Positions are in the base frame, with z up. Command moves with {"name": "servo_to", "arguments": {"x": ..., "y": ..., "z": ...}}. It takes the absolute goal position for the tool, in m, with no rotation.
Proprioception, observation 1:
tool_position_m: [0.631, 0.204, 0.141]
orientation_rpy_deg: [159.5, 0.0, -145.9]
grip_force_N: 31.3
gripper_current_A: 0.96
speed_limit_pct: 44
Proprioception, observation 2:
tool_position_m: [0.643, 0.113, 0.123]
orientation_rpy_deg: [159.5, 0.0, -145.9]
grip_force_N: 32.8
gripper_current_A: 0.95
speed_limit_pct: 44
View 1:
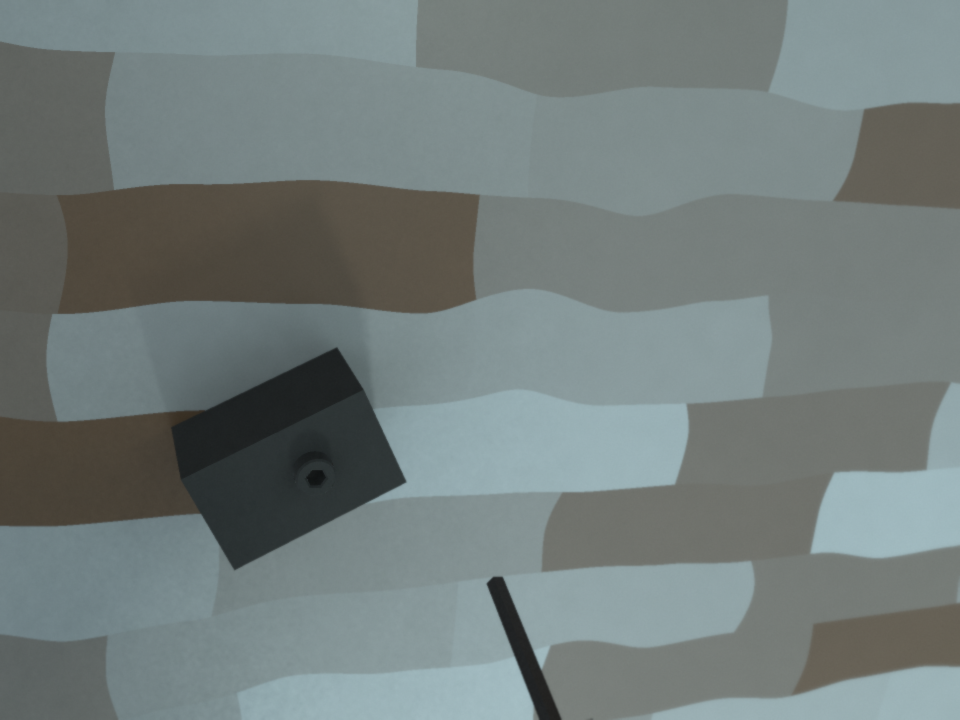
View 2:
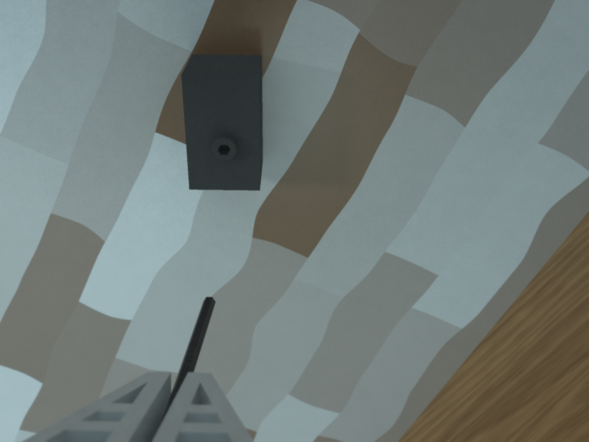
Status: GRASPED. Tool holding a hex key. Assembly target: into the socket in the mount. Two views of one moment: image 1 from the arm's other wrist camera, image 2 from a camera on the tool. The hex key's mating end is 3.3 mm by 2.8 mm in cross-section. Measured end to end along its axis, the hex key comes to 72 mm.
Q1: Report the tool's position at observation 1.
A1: [0.631, 0.204, 0.141]
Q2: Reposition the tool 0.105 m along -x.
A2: {"name": "servo_to", "arguments": {"x": 0.538, "y": 0.113, "z": 0.123}}
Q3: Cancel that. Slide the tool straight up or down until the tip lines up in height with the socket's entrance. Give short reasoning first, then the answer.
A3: Now at [0.643, 0.113, 0.123]
Move by [0.000, 0.000, -0.057]
x: 0.643 + 0.000 = 0.643
y: 0.113 + 0.000 = 0.113
z: 0.123 - 0.057 = 0.066
=> {"name": "servo_to", "arguments": {"x": 0.643, "y": 0.113, "z": 0.066}}
